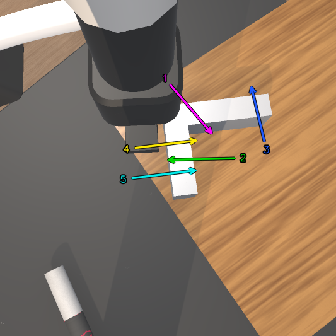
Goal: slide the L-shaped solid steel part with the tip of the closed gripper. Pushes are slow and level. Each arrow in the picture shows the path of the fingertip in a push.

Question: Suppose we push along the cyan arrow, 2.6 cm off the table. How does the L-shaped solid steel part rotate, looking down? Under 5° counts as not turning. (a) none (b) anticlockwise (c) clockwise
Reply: b
